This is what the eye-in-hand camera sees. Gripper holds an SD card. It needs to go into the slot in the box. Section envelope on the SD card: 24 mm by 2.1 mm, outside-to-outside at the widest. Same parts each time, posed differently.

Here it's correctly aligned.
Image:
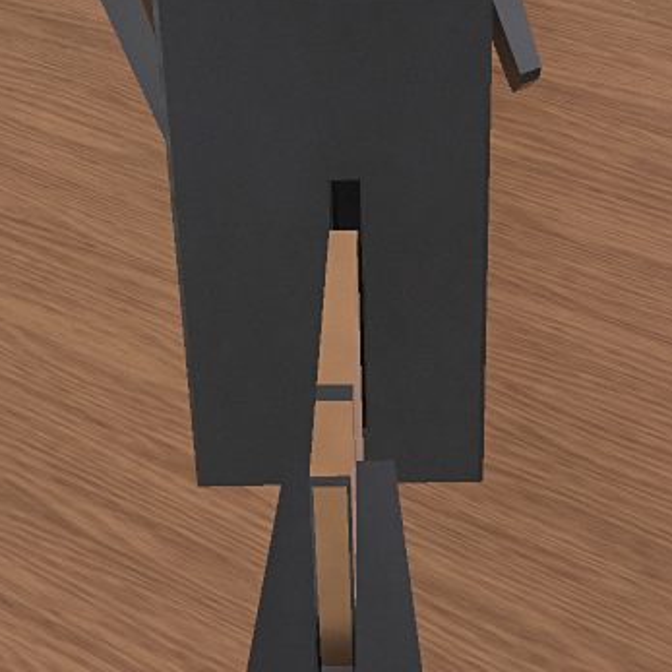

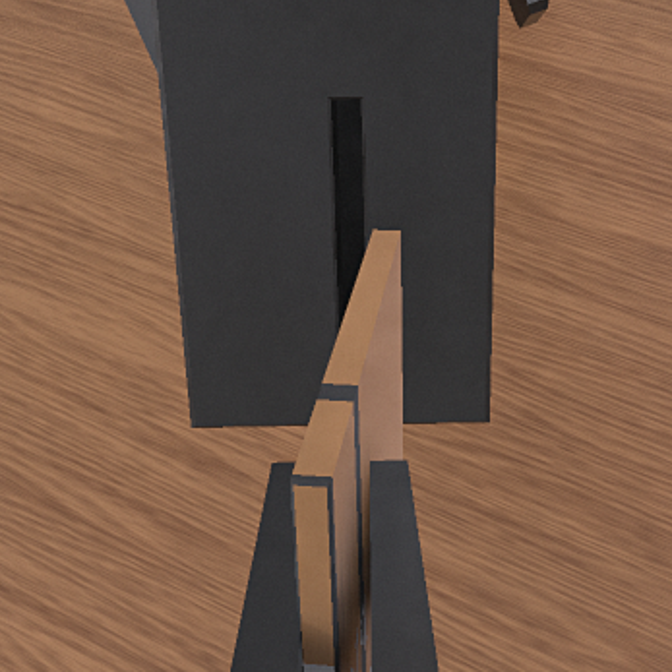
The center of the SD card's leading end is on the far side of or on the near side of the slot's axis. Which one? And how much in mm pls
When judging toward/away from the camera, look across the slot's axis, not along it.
far side, 7.7 mm
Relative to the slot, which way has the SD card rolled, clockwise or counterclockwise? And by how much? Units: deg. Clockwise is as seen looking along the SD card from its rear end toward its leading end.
0°
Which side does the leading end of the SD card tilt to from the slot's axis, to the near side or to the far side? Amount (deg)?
0°
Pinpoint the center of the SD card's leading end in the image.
(389, 367)
